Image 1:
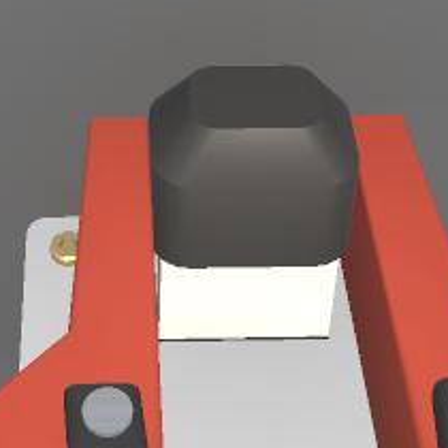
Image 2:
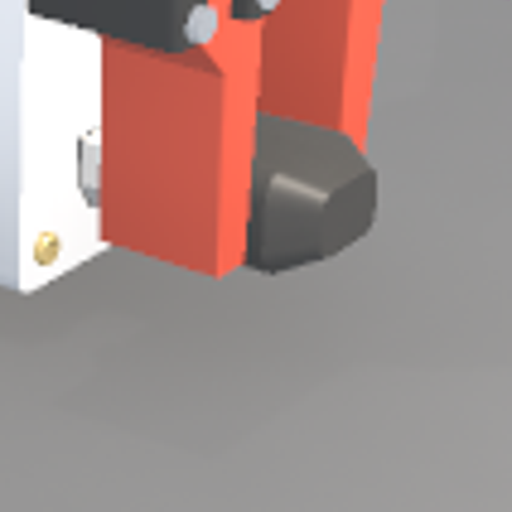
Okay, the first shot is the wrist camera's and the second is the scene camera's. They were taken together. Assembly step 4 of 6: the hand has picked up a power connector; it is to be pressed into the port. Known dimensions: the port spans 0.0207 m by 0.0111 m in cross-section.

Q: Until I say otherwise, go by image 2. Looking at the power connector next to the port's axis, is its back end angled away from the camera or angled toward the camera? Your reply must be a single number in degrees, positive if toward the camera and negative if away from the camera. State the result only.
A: 0
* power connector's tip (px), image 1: [239, 300]
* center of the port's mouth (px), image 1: [239, 300]
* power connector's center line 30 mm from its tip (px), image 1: [252, 128]
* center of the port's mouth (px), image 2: [119, 153]
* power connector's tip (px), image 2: [120, 153]
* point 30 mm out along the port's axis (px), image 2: [313, 205]
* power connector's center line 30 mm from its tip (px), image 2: [314, 204]
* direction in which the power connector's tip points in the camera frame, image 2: [-0.77, -0.23, 0.60]
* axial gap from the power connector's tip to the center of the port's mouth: 0.2 mm
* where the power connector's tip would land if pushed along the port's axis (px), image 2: [119, 153]
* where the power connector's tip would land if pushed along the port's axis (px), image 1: [239, 300]
